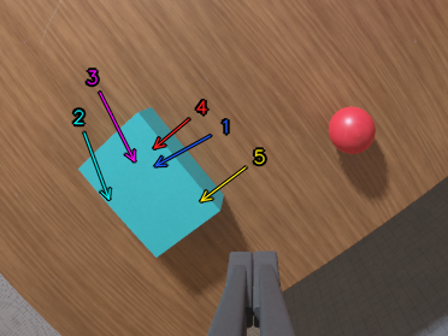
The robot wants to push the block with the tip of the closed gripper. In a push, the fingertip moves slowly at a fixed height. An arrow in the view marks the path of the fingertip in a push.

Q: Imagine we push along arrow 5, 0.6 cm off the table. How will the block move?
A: It slides, and turns clockwise by about 20° (seen from above).
